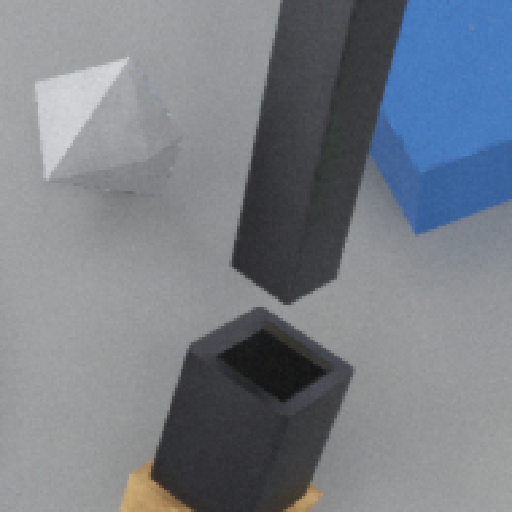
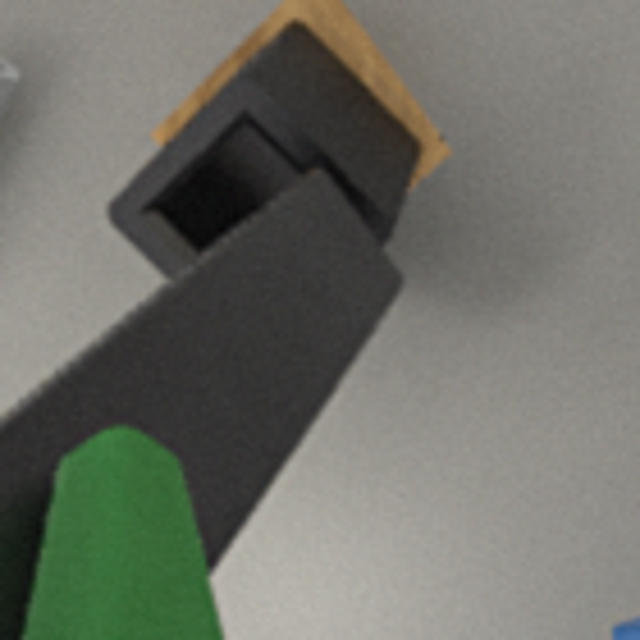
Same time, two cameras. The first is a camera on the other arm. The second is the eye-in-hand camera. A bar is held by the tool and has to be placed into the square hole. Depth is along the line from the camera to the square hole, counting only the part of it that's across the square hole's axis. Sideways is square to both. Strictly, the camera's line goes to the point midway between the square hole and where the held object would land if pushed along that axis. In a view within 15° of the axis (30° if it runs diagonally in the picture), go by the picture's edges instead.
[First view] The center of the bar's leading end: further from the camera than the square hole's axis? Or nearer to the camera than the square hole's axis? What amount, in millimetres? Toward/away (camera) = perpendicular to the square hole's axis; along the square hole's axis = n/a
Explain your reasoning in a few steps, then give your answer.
The first view: tip at (283, 270), square hole at (273, 358)
The second view: tip at (307, 265), square hole at (247, 220)
Let g be the gap along the axis, d the offset away from the first view's camera, and s the offset to the right in the first view
s ≈ -3.5 mm
In the first view it looks 16.1 mm out along the axis: 0.82 g + 0.57 d = 16.1
In the second view it looks 7.6 mm across the axis (right is positive): 0.98 d + 0.21 s = 7.6
Solving: g = 13.7 mm, d = 8.5 mm
=> Further, 8.5 mm

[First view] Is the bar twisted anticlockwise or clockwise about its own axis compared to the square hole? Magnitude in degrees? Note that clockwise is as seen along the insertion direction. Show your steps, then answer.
Across its tip, its midline runs from (254, 250) to (313, 291)
Matched to the square hole, that would run from (252, 252) to (315, 290)
So it's rolled about 5° clockwise
=> Clockwise, 5 degrees

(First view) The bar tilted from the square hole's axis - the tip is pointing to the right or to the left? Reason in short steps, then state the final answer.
Tip at (283, 270)
50 mm back along its center line: (338, 30)
If it were straight, that would be at (366, 28)
The difference has a component of 26.0 px to the left
At about 6.05 px/mm, that's 26.0 / 6.05 = 4.3 mm
Its tail end leans asin(4.3 / 50) = 5° that way, so its tip points to the right
=> Right

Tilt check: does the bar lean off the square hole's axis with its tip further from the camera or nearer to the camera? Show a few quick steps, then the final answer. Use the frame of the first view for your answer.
If it were straight, the bar would be seen about 59° from end-on
It's seen about 54° from end-on
Its tail end leans 59 - 54 = 5° nearer to the camera, so its tip points further from the camera
=> Further

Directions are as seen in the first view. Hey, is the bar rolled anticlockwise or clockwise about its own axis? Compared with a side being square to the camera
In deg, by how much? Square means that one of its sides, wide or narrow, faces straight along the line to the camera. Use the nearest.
Clockwise, 35 degrees
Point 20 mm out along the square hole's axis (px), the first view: (303, 272)
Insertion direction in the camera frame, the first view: [-0.28, 0.80, 0.53]
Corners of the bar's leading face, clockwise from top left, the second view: (208, 248), (319, 164), (409, 285), (295, 364)
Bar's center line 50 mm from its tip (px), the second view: (152, 430)
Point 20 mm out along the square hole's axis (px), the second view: (205, 284)
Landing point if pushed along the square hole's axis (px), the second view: (329, 222)
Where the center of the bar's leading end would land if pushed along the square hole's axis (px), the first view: (264, 328)

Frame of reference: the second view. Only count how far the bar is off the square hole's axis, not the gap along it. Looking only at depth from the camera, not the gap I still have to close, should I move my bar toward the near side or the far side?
Toward the far side.
